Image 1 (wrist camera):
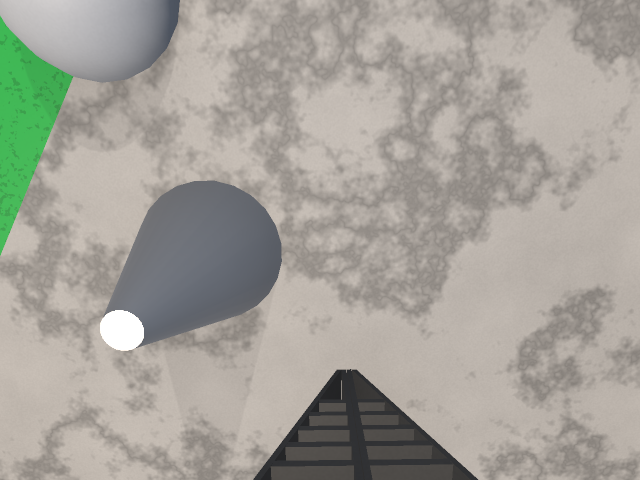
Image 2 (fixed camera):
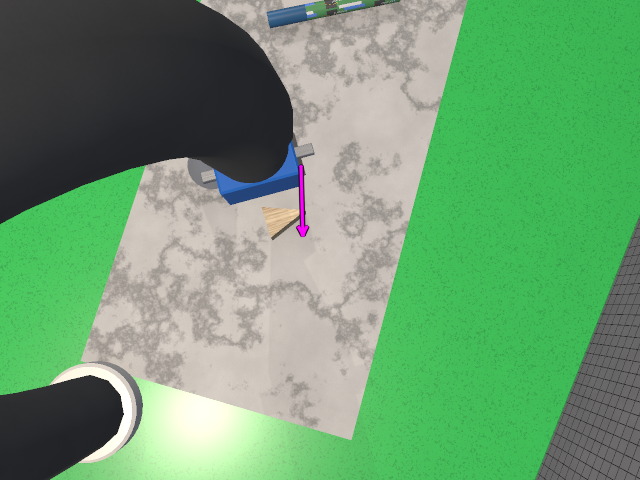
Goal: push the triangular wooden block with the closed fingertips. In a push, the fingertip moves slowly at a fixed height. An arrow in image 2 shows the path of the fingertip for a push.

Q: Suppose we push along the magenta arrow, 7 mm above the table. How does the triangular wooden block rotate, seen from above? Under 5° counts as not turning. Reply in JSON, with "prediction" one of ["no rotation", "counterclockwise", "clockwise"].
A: {"prediction": "clockwise"}
